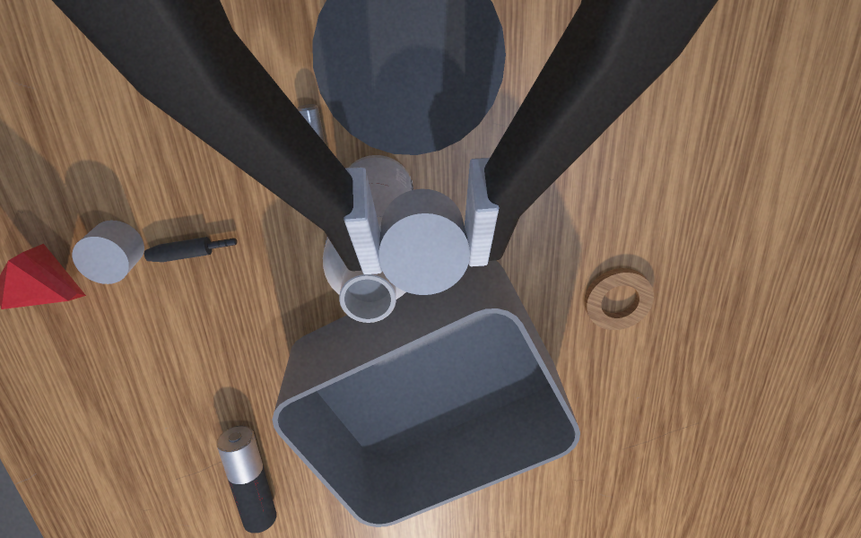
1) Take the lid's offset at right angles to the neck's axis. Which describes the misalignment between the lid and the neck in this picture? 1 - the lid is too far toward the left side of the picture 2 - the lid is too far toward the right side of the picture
2

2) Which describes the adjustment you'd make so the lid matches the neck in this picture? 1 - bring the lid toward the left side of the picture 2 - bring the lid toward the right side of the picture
1

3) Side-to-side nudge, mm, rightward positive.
-16.8 mm

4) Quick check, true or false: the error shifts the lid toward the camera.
True

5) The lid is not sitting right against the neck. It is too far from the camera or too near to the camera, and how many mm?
Too near to the camera, by 27.6 mm.
